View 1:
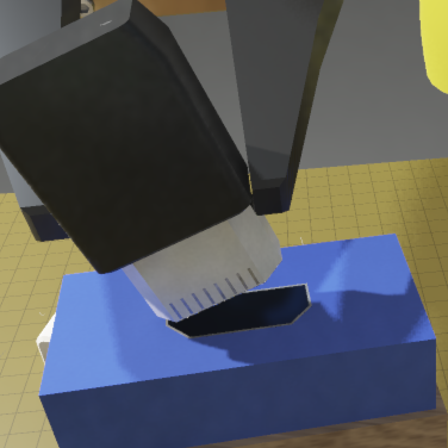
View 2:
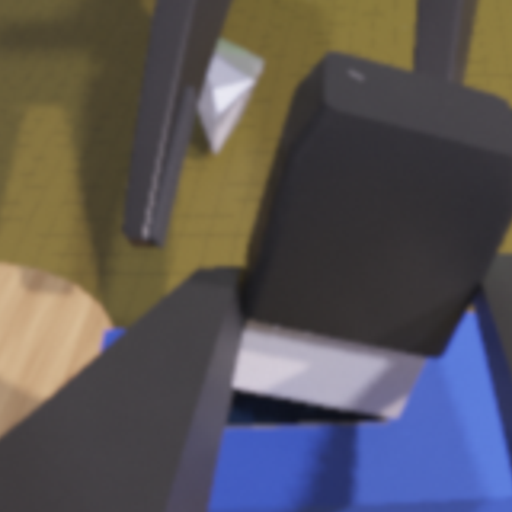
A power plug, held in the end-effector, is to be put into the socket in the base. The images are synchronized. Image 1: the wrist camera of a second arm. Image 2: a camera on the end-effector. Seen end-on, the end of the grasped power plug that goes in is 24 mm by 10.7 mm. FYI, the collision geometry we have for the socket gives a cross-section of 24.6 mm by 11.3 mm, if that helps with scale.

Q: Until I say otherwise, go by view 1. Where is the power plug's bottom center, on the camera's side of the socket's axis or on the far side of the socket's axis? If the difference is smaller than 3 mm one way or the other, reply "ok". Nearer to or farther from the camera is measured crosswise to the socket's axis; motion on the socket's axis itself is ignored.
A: ok

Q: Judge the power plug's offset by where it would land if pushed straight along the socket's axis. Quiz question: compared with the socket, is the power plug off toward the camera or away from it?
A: Away from it

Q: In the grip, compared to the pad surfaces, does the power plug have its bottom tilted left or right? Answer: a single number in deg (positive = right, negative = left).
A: 20

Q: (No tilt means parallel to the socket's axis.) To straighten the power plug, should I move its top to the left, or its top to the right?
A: Top to the right

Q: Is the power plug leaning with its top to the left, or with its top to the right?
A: Top to the left

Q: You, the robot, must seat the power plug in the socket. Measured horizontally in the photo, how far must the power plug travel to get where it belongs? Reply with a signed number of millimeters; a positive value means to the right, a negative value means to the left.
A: +2.4 mm

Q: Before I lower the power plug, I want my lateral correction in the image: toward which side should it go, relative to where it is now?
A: The right.

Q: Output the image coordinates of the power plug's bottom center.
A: (219, 285)

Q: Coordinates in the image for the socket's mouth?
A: (239, 311)

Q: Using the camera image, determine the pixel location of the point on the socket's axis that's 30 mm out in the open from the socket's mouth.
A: (210, 153)

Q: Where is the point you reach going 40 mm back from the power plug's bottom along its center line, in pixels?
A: (82, 79)

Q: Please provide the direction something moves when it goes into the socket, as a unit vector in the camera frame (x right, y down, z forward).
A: [0.03, 0.78, 0.63]

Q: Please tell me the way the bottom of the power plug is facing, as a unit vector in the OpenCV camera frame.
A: [0.36, 0.68, 0.64]

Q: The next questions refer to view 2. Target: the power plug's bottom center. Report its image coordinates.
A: (314, 375)

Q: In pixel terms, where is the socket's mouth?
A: (299, 395)

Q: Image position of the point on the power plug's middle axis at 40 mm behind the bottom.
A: (407, 142)

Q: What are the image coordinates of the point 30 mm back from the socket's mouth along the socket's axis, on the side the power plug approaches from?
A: (279, 232)

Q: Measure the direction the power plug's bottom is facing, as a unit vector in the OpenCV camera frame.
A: [-0.29, 0.72, 0.63]

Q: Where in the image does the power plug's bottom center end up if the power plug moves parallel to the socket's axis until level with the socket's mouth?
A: (316, 399)

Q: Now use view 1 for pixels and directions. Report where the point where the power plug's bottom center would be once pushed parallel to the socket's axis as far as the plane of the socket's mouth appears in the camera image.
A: (224, 310)
